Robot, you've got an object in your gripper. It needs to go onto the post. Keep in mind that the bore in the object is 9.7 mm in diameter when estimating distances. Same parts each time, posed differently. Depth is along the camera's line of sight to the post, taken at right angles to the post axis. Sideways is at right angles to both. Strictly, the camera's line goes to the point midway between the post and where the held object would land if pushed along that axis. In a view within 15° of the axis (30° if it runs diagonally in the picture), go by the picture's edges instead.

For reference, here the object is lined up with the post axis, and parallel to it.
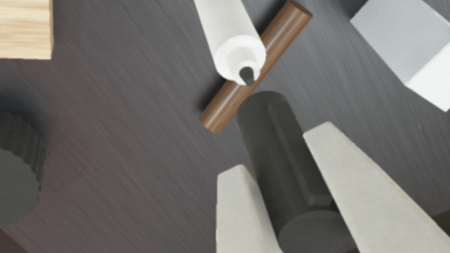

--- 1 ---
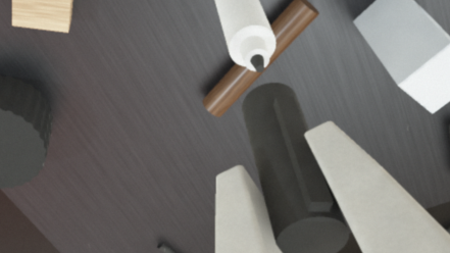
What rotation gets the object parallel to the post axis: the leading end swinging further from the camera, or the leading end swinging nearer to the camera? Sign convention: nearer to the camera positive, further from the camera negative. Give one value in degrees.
-3.2
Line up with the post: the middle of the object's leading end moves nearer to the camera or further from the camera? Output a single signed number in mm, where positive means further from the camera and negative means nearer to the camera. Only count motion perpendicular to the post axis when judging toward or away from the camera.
9.2
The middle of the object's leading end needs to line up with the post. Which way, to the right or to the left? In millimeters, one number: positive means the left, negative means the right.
-0.8
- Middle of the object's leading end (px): (269, 104)
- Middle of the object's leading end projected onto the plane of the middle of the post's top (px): (248, 44)
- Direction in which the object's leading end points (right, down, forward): [0.02, -0.67, 0.74]

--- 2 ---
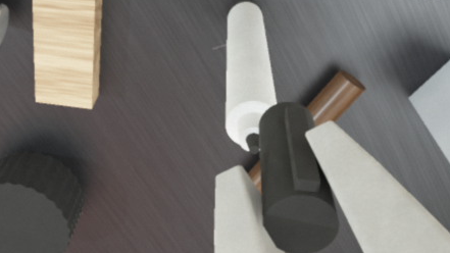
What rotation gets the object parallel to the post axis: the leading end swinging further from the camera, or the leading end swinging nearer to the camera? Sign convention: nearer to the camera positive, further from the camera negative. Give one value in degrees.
2.6
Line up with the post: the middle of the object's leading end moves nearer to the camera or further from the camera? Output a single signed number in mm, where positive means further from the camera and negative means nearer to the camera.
6.1
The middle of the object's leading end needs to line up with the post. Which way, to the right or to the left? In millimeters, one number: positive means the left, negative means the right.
8.4
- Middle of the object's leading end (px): (286, 125)
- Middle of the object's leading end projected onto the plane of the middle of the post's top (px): (285, 125)
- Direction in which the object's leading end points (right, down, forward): [0.21, -0.48, 0.85]

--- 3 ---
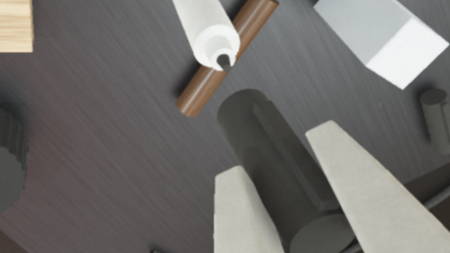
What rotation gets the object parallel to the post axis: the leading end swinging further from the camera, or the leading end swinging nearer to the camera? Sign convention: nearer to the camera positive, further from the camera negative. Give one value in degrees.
-4.7
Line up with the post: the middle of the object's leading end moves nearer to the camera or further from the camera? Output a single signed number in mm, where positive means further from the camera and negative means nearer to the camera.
6.0
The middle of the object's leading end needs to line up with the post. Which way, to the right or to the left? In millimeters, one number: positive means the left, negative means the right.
-1.2
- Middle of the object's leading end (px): (242, 110)
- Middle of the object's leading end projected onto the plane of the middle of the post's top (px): (216, 54)
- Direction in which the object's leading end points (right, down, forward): [-0.18, -0.63, 0.75]
